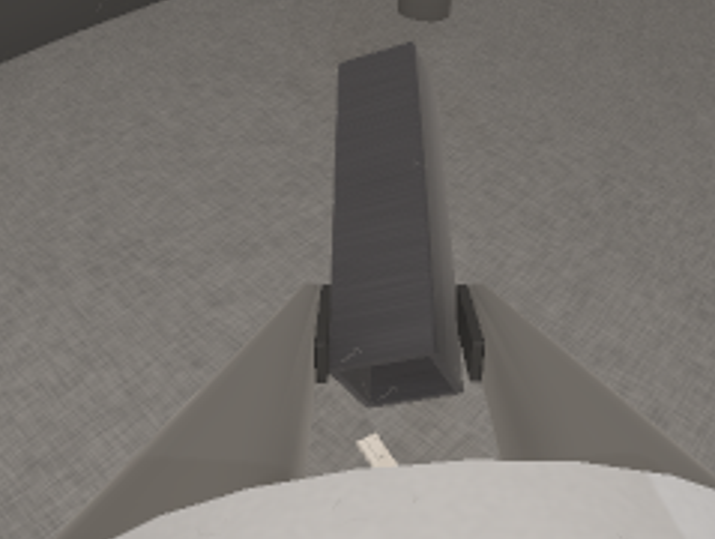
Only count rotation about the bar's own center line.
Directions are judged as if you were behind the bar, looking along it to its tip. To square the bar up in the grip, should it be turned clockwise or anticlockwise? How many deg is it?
clockwise, 22°
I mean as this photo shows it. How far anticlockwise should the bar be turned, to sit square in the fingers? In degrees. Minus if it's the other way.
-22
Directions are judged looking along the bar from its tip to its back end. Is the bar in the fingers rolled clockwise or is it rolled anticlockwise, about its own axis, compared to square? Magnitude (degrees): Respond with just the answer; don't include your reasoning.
clockwise, 22°
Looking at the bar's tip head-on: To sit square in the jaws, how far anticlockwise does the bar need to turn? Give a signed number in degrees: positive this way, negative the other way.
+22
